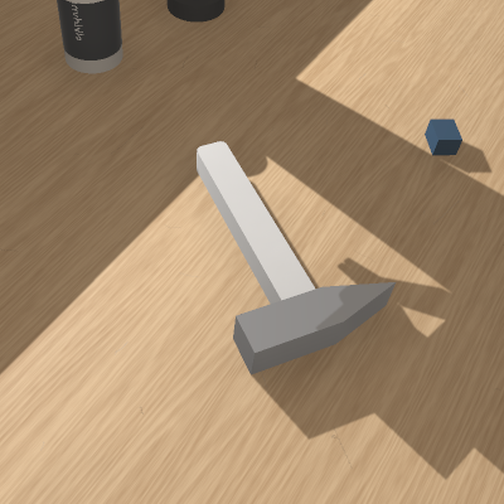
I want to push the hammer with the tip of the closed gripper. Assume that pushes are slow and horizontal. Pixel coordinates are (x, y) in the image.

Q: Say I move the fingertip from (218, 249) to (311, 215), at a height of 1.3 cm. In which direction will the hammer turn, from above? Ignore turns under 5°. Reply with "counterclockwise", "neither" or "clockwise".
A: clockwise
